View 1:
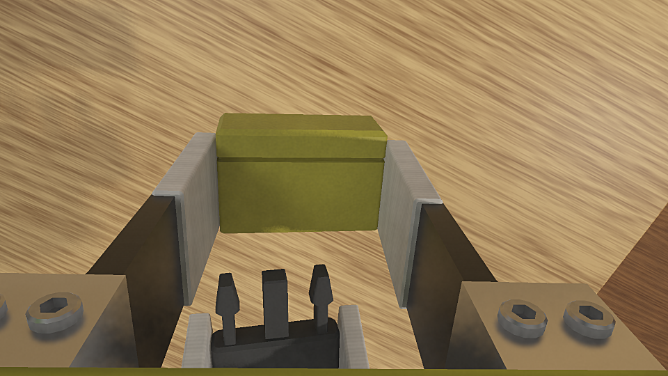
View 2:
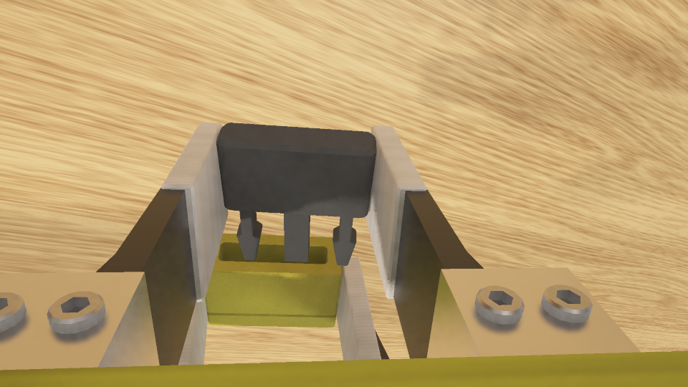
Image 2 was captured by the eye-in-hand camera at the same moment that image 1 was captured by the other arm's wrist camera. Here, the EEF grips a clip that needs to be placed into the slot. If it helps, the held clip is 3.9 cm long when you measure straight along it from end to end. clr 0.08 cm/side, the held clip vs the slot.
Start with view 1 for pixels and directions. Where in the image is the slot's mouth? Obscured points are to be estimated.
(298, 218)
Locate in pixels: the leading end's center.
(274, 275)
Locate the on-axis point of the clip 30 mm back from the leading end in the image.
(277, 363)
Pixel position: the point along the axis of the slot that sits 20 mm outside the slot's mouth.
(296, 278)
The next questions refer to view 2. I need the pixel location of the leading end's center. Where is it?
(297, 254)
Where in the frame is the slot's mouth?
(274, 253)
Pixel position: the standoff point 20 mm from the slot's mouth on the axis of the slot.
(274, 203)
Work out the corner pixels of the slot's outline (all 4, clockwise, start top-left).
(221, 242), (327, 245), (328, 264), (217, 260)
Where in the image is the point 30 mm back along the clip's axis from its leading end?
(297, 168)
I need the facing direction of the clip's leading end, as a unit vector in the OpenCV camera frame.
[-0.07, 0.75, 0.65]
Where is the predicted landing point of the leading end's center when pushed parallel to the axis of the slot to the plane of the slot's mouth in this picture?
(295, 280)
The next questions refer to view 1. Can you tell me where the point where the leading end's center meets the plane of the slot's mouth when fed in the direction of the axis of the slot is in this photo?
(274, 238)
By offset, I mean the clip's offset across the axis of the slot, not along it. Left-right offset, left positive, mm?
6.2 mm
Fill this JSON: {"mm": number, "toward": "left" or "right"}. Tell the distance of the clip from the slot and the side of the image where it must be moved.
{"mm": 6.2, "toward": "right"}
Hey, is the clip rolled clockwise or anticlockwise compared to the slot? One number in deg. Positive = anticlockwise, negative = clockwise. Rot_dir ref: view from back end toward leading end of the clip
-4
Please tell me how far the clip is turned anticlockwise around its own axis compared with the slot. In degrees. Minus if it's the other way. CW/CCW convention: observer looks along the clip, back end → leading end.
-4
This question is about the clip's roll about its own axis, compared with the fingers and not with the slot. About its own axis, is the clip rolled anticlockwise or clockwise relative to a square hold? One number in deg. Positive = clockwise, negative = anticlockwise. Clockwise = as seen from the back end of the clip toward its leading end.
5
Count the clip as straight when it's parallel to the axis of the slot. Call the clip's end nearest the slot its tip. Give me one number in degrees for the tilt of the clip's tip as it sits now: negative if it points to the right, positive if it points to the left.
+2°
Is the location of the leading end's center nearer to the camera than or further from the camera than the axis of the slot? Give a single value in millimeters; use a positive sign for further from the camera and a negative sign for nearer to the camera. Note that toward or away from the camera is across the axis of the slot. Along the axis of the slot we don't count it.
-11.0
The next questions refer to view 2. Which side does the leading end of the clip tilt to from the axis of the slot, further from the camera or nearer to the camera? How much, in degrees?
Further, 1°
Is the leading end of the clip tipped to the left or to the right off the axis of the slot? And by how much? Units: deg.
Right, 2°
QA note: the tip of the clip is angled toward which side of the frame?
Right
